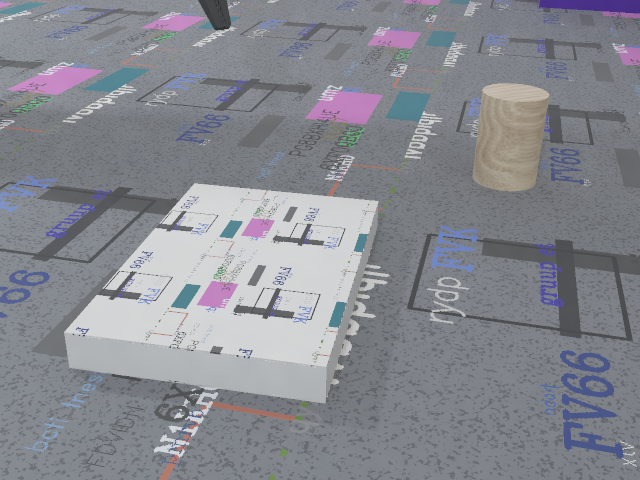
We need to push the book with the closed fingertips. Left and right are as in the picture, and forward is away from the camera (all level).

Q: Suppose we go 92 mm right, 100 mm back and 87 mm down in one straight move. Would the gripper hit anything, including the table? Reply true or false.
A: false
